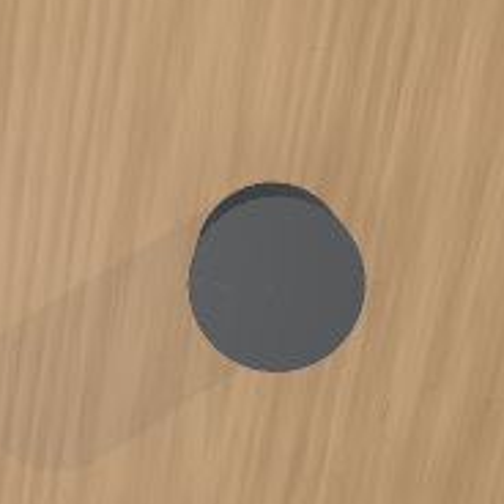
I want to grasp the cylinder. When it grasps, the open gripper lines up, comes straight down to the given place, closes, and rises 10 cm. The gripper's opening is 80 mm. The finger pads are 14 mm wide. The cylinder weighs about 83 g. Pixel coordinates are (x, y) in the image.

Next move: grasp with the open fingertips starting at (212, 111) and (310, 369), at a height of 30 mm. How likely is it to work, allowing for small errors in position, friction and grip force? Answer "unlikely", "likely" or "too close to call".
likely
